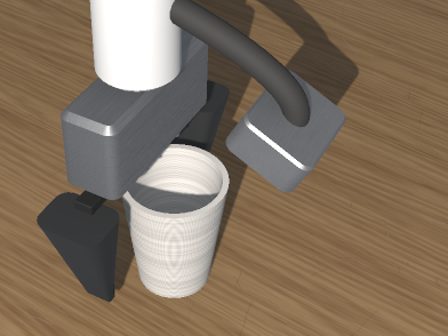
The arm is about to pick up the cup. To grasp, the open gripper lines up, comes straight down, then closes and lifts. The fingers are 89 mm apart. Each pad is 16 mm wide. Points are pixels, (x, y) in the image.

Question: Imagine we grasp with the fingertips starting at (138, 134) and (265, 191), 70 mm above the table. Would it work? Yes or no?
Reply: No
